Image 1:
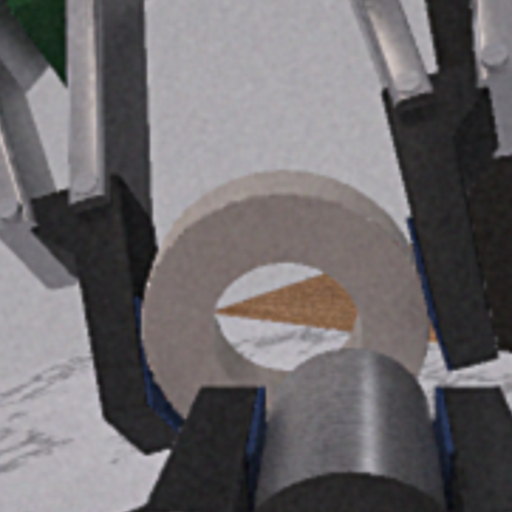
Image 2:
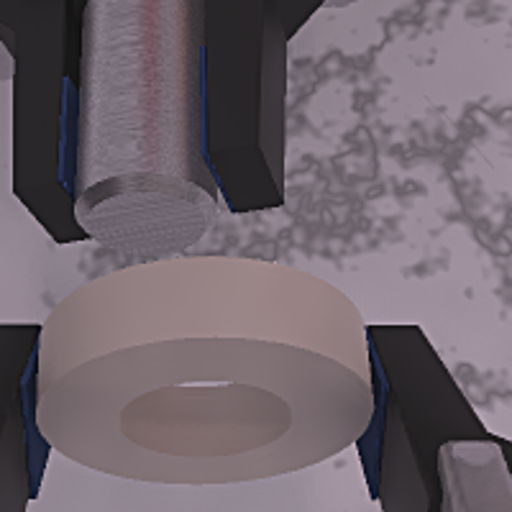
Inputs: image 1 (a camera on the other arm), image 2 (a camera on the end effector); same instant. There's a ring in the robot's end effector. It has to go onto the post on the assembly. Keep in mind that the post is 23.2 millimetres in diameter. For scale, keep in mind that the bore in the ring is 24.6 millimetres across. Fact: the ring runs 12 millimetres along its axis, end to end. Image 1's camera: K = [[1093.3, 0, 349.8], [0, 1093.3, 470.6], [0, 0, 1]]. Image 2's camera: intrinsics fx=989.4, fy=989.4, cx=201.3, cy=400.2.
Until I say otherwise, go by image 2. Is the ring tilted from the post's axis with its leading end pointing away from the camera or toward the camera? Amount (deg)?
5 degrees away
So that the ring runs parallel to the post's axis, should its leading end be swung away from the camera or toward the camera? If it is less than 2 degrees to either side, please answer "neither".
Toward
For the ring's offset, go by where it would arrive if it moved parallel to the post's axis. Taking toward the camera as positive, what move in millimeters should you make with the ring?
-6.9 mm
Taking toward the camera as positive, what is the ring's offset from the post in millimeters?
6.9 mm
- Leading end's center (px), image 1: (286, 334)
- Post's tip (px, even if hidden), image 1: (350, 418)
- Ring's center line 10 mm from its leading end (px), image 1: (286, 310)
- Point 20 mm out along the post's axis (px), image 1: (350, 367)
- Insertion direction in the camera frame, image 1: [0.00, 0.45, -0.89]
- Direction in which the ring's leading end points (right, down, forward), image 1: [0.04, 0.52, -0.85]
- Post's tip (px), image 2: (146, 225)
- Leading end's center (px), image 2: (202, 348)
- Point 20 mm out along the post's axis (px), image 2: (145, 338)
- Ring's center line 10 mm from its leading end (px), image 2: (205, 409)
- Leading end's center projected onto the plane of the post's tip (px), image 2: (201, 202)
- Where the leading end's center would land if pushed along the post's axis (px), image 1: (277, 394)
